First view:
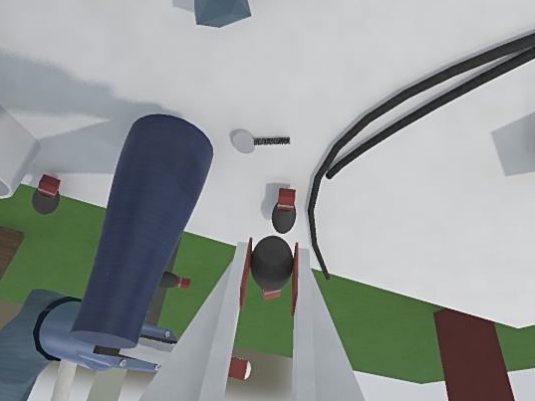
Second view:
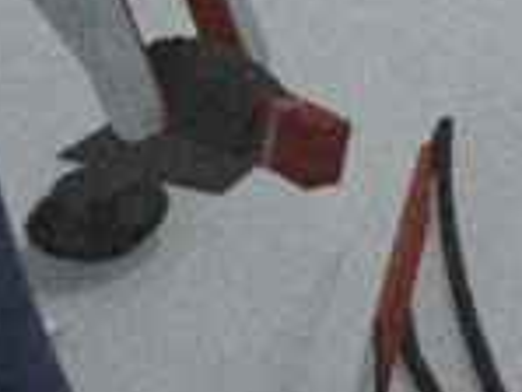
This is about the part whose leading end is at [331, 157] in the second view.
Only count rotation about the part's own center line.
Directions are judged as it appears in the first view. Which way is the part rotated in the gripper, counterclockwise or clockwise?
Counterclockwise
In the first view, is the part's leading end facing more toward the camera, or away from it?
Away
